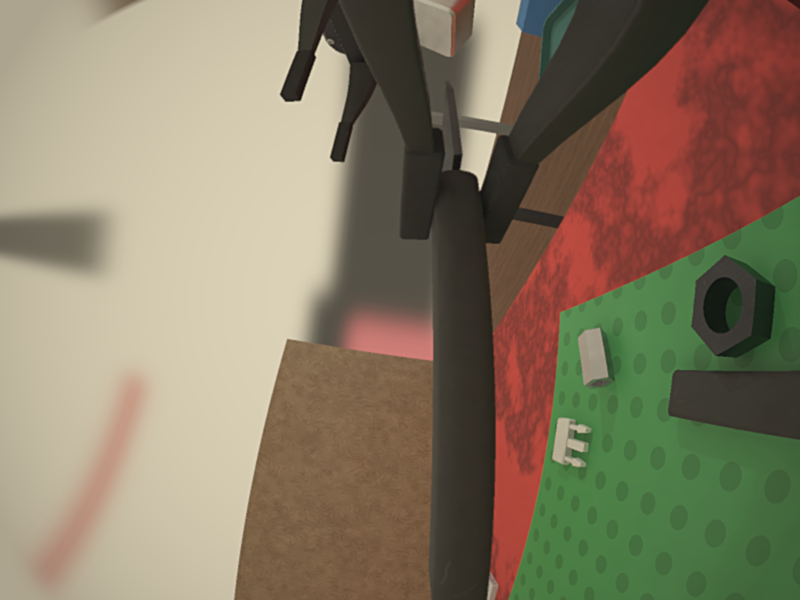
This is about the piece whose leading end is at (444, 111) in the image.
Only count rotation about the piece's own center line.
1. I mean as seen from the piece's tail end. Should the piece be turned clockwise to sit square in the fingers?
Yes
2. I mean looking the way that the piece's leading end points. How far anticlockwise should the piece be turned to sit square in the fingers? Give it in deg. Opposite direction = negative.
-4
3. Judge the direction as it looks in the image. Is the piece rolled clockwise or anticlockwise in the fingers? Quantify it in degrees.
Anticlockwise, 4 degrees
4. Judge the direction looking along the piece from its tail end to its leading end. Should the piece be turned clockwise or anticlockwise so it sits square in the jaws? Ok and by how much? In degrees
Clockwise, 4 degrees
